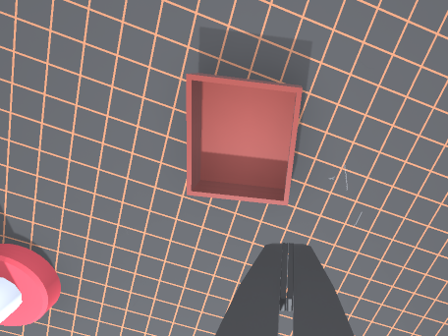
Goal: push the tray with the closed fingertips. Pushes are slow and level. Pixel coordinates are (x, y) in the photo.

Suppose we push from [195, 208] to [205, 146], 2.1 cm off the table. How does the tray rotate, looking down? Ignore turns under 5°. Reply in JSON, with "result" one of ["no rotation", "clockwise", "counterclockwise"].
{"result": "clockwise"}
